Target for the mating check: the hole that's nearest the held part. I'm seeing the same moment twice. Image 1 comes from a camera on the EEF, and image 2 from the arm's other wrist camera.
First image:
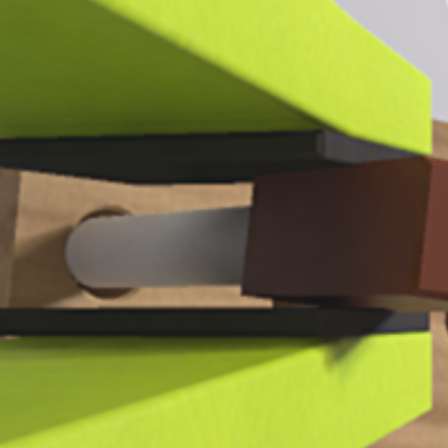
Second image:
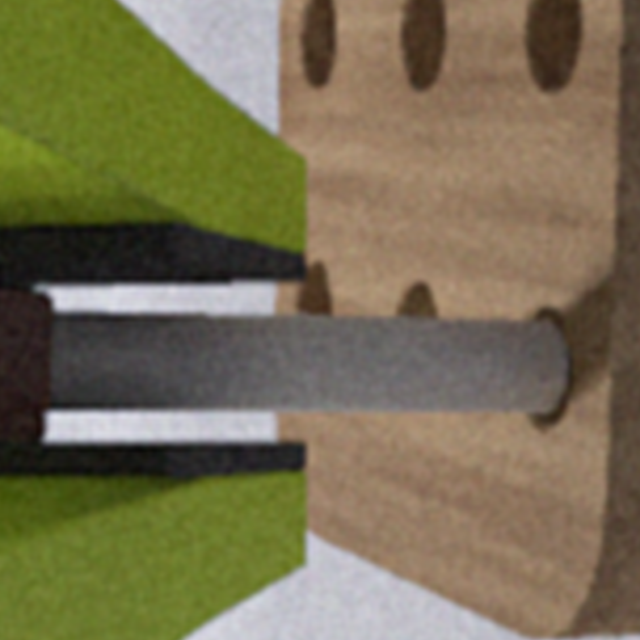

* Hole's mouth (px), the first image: x=109, y=254
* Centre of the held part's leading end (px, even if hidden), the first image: x=96, y=253
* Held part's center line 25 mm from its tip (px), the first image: x=225, y=246
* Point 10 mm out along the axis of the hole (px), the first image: x=175, y=248
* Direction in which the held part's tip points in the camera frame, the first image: [-0.46, 0.00, 0.89]
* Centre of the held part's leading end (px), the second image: x=547, y=366
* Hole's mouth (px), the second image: x=543, y=366
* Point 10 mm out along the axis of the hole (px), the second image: x=399, y=369
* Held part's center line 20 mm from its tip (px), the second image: x=272, y=363
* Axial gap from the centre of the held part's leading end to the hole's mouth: 1 mm
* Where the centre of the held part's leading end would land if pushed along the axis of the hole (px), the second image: x=555, y=366
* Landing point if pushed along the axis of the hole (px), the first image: x=92, y=253
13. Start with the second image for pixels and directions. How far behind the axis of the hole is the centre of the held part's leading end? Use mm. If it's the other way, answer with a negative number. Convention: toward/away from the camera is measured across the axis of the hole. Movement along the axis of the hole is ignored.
-2
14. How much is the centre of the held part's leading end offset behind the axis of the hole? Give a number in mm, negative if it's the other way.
-2
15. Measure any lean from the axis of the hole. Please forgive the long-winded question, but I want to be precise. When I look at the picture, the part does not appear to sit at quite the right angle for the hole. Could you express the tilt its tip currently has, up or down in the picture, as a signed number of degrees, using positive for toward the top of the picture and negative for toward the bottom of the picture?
-1.8°
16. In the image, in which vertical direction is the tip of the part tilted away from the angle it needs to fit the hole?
Down
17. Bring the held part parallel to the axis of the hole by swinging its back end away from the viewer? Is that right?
Yes
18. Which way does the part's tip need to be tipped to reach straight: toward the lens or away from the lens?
Toward the lens, by 9.9°.
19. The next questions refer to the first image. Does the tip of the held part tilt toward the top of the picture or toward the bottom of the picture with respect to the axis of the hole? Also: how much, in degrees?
Up, 0.8 degrees
